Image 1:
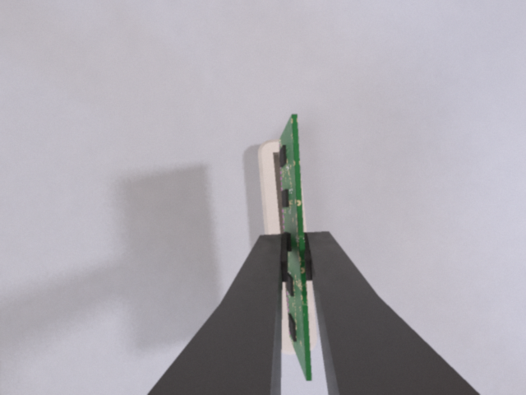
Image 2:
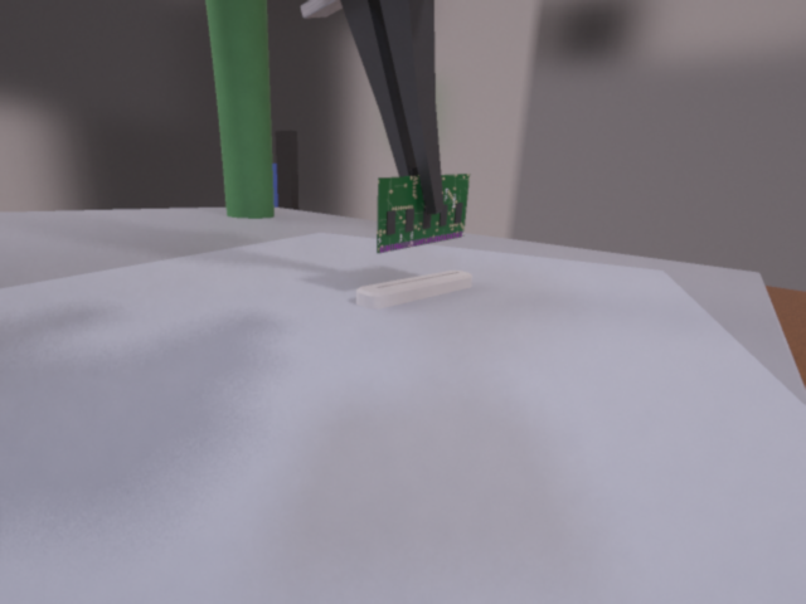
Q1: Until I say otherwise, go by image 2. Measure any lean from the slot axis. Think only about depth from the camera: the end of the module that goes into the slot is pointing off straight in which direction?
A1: Away from the camera
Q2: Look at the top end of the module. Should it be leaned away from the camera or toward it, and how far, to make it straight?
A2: Away from the camera, 6 degrees
